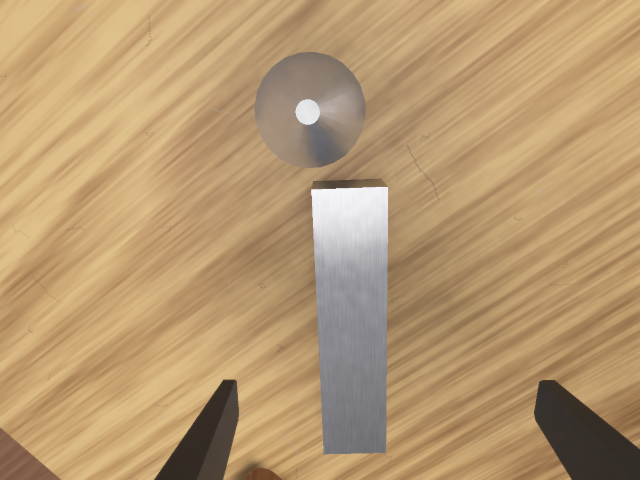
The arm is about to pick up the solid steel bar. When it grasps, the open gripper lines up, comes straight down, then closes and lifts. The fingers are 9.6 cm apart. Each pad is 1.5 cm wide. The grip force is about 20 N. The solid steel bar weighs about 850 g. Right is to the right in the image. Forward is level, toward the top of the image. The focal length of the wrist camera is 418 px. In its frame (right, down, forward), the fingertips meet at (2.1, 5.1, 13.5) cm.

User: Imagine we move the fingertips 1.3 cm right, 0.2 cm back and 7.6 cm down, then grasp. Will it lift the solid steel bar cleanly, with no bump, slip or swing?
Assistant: Yes.
